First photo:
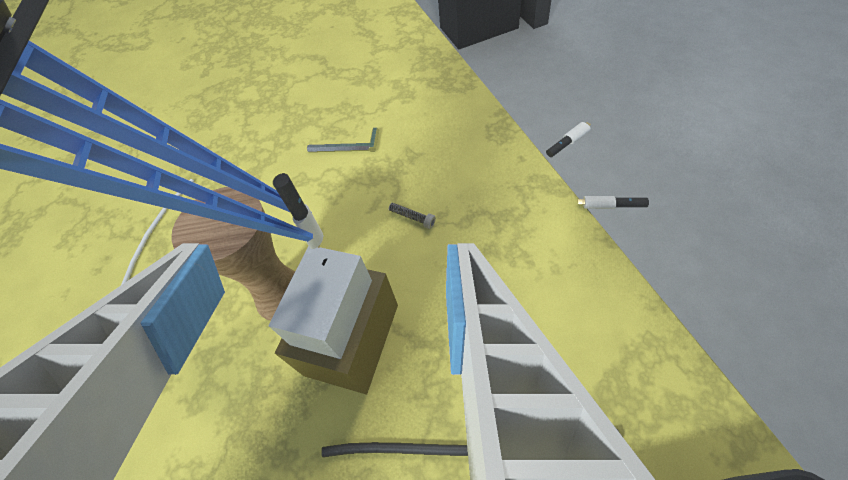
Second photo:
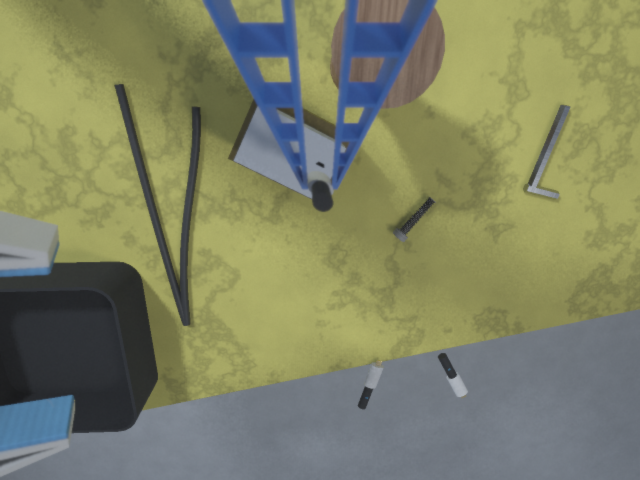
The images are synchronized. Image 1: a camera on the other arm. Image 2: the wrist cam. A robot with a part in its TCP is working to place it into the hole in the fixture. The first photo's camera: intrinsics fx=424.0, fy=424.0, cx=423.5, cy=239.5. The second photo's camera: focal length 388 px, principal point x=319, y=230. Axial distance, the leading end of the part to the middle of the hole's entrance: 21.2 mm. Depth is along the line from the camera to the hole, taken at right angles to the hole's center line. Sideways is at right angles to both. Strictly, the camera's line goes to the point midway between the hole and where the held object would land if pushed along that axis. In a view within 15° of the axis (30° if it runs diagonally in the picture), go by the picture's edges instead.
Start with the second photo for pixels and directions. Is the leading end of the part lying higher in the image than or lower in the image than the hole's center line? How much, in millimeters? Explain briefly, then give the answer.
Leading end at x=318, y=177, hole at x=320, y=164
Gap along the axis ≈ 21.2 mm
Pushed straight in, it lands at x=317, y=170
Its miss has a component of 5.9 px down in the image
Scale that way ≈ 1.74 px/mm
Offset = 5.9 / 1.74 = 3.4 mm
Final answer: 3.4 mm lower
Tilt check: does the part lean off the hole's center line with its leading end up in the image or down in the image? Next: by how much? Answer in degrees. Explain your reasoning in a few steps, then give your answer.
Leading end at x=318, y=177
50 mm back along its center line: x=322, y=199
If it were straight, that would be at x=322, y=199
The difference has a component of 0.0 px down in the image
At about 2.41 px/mm, that's 0.0 / 2.41 = 0.0 mm
Its back end leans asin(0.0 / 50) = 0° that way
Final answer: 0°
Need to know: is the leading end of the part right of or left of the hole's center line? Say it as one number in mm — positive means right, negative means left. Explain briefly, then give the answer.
Leading end at x=318, y=177, hole at x=320, y=164
Gap along the axis ≈ 21.2 mm
Pushed straight in, it lands at x=317, y=170
Its miss has a component of 3.1 px left
Scale that way ≈ 1.73 px/mm
Offset = 3.1 / 1.73 = 1.8 mm
Final answer: -1.8
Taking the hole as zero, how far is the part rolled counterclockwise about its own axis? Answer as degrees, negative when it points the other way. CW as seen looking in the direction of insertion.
6
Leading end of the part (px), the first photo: x=318, y=244
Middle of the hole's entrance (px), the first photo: x=324, y=261
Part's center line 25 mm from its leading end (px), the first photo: x=303, y=218
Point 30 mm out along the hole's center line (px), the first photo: x=307, y=234
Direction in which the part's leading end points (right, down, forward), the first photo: [0.11, 0.54, 0.84]
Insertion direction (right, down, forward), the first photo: [0.11, 0.54, 0.84]
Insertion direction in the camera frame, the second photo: [-0.03, -0.31, 0.95]
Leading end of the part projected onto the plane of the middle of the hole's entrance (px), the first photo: x=330, y=263
